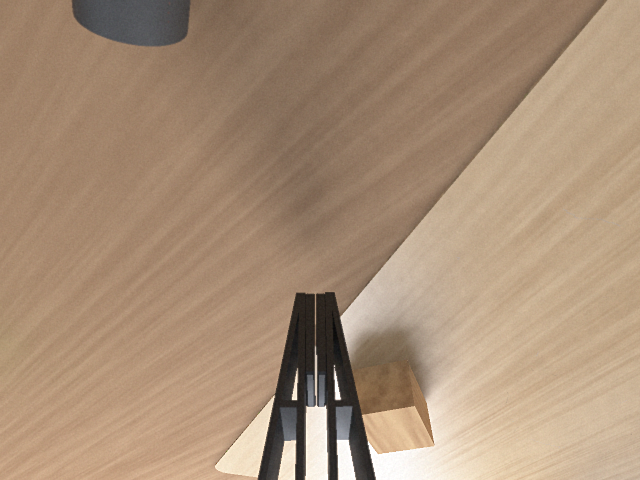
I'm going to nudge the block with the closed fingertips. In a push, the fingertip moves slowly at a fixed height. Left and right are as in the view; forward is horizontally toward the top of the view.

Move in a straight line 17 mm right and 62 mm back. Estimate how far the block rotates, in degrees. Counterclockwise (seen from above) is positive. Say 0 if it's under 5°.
27
